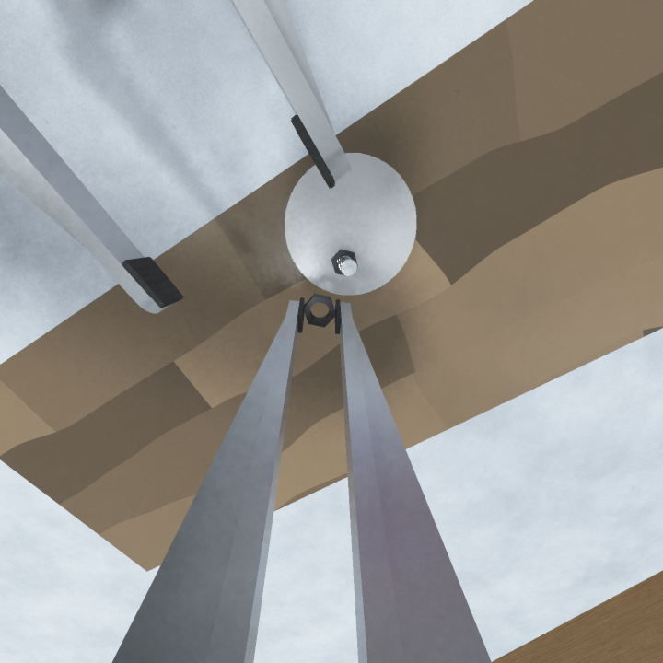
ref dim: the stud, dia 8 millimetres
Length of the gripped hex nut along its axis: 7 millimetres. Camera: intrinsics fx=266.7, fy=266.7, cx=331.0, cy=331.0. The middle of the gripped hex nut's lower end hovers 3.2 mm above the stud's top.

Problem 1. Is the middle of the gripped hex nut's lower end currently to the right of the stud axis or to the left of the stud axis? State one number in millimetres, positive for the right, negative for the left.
-13

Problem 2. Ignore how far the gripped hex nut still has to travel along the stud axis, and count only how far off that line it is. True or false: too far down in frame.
True
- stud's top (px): (349,267)
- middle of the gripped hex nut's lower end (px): (319,308)
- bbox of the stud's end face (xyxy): [340, 258, 357, 276]
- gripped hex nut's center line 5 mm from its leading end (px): (319,311)
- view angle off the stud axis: 8°
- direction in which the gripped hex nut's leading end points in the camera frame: [-0.03, -0.33, 0.94]
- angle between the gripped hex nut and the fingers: 19°
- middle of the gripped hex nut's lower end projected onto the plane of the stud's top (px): (319,306)
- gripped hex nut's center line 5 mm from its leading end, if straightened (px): (319,311)
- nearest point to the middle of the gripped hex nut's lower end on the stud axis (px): (349,268)
